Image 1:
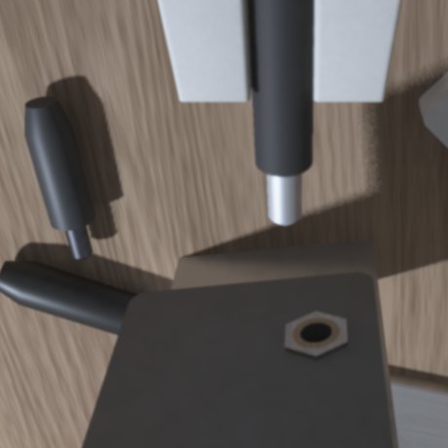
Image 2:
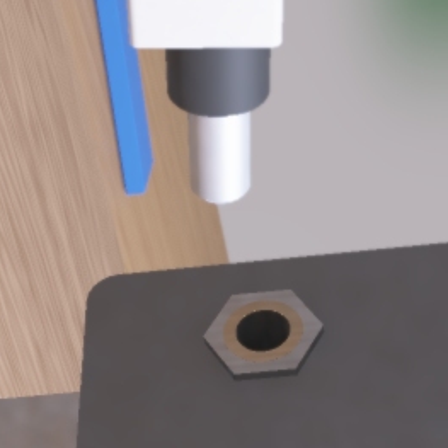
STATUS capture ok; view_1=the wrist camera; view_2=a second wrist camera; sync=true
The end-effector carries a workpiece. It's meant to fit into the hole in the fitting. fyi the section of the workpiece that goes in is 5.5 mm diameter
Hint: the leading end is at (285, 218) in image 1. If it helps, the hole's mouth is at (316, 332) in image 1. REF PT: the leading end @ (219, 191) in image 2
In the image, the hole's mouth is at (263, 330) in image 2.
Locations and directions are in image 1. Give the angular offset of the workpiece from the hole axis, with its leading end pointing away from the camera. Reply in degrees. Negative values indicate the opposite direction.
7
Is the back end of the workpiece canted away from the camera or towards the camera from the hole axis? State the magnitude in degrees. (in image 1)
towards, 7°
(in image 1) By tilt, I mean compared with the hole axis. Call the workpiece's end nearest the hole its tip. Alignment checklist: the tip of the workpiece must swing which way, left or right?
right
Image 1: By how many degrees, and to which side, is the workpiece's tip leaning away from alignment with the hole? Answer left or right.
6 degrees, left
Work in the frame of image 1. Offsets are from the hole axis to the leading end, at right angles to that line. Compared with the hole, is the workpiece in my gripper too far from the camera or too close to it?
It's too far from the camera.
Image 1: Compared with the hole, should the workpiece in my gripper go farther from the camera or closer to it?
It should go closer to the camera.
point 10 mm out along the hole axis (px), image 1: (309, 287)
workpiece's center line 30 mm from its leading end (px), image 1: (281, 43)
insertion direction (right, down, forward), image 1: [0.12, 0.81, 0.57]
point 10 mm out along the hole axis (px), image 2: (252, 266)
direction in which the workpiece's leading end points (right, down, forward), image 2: [0.00, 0.75, 0.67]
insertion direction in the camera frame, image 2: [0.11, 0.65, 0.75]
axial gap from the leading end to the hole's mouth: 23.1 mm
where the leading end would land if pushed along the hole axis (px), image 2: (247, 350)
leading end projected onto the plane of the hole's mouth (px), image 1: (302, 328)
